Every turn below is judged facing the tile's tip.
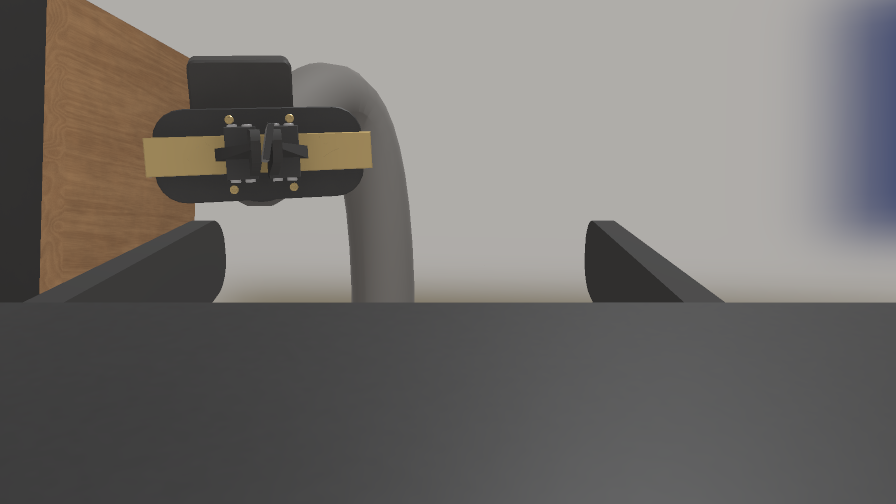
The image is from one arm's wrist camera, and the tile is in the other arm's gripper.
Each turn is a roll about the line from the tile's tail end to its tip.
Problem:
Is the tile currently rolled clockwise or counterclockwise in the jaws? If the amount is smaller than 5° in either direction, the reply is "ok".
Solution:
clockwise
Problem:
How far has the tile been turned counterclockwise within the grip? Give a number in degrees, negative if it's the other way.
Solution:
-12
